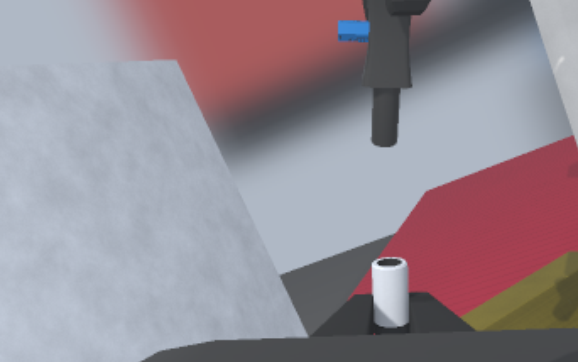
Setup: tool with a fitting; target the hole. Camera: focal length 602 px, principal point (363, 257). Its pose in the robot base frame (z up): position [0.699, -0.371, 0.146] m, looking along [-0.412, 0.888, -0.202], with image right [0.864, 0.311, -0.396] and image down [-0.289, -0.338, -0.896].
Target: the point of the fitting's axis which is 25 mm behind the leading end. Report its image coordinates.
(389, 31)

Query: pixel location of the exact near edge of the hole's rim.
(389, 266)

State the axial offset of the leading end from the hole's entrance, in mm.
30 mm

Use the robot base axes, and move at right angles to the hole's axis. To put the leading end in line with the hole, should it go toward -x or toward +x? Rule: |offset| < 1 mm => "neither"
neither

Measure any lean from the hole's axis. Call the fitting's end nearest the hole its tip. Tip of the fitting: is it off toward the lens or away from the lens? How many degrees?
Away from the lens, 18°

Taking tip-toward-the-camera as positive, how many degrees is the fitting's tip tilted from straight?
-18 degrees

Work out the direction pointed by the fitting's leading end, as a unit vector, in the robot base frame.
[-0.49, 0.25, -0.83]

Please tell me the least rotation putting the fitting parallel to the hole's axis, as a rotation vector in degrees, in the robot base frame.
[-15, -10, 6]

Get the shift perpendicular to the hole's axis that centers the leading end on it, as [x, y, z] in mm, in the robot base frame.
[0.1, -0.1, 0.0]

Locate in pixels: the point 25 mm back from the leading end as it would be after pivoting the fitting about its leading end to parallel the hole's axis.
(379, 27)

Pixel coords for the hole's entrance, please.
(389, 262)

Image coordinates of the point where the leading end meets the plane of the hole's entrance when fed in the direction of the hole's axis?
(389, 262)

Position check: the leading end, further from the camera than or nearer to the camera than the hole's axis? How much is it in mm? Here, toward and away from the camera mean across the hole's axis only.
0 mm

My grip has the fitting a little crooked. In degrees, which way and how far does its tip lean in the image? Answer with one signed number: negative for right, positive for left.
4°

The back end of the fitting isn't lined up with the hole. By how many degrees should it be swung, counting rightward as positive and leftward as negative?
-4°

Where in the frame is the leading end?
(384, 141)
